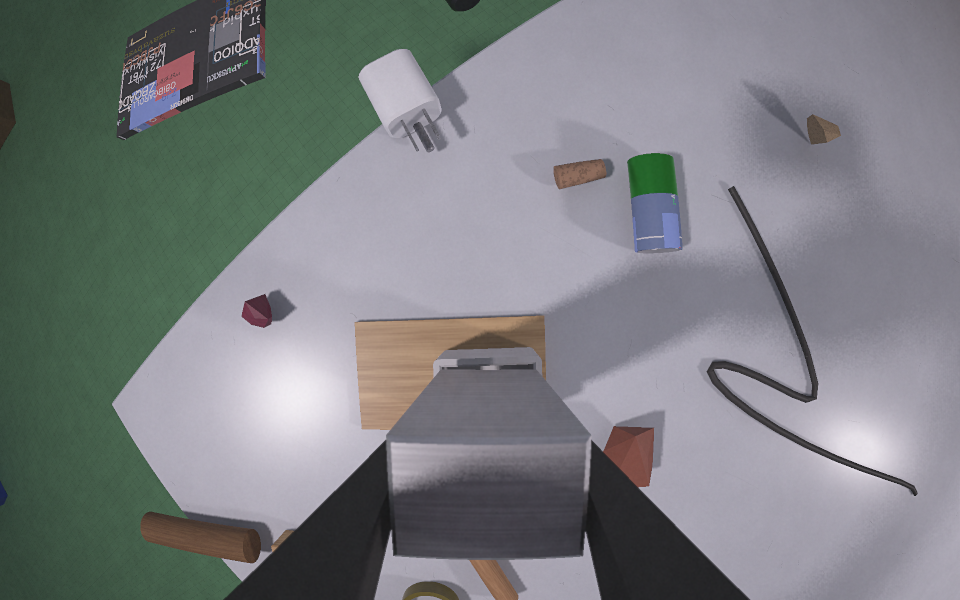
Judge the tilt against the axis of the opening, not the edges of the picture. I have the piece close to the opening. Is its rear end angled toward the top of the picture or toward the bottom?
Top
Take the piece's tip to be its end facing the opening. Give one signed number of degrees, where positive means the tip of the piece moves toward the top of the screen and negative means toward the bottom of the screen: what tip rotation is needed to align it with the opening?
2
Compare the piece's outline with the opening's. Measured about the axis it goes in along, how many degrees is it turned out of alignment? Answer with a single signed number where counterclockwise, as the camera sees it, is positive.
-2 degrees
